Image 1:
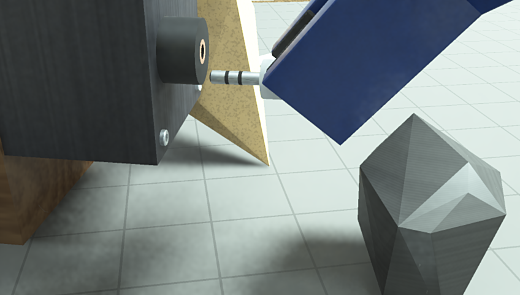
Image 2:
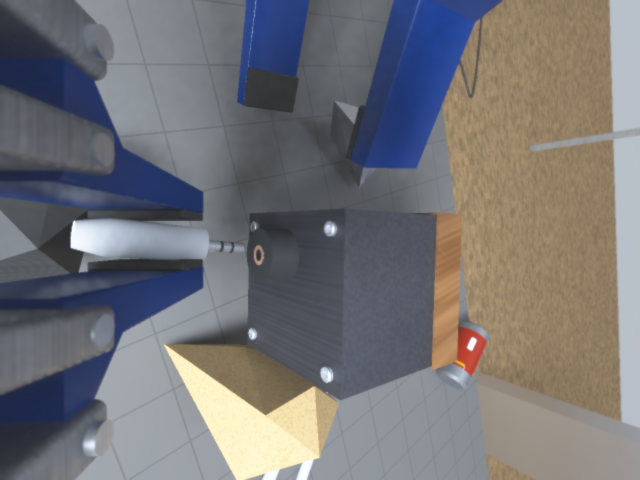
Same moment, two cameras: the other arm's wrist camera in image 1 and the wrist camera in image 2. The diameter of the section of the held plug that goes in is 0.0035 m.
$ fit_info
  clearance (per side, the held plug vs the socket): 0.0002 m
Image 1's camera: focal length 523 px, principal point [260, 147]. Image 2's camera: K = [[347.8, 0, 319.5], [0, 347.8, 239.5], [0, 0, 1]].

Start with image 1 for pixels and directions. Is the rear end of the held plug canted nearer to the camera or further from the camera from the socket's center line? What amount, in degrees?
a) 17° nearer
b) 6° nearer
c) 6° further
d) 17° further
b
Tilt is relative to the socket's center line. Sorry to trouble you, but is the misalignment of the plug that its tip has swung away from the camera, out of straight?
Yes
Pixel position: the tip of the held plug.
[210, 76]
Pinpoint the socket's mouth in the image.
[202, 51]
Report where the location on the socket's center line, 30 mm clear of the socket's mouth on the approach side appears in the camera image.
[318, 56]
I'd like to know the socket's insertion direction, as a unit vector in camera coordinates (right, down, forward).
[-0.99, -0.06, 0.10]
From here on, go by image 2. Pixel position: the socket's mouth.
[258, 255]
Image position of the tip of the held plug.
[243, 248]
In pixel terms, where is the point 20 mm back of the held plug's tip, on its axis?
[181, 243]
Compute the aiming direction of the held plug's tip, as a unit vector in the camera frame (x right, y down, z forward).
[0.75, 0.09, 0.65]
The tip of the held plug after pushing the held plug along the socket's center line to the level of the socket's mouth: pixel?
[250, 248]
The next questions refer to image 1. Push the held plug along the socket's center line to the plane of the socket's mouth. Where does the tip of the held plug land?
[201, 76]
